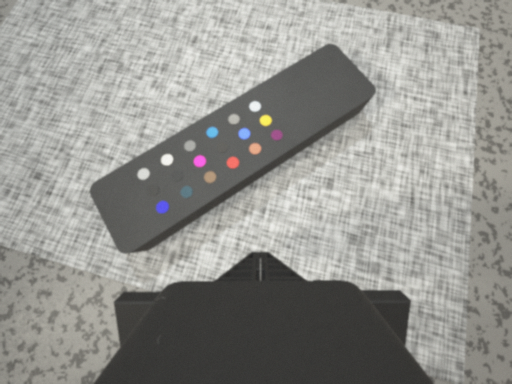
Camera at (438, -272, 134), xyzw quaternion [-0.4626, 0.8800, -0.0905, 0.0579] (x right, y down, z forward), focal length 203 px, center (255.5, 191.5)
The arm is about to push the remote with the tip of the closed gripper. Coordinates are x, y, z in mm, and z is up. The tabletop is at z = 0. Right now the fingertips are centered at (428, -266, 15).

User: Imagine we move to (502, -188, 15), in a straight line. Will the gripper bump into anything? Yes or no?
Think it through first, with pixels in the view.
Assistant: Path of the gripper's tip: (260, 257) to (79, 227)
Height above the table: 15 mm to 15 mm
After 55 mm, a finger hits the remote at (152, 237).
Answer: Yes
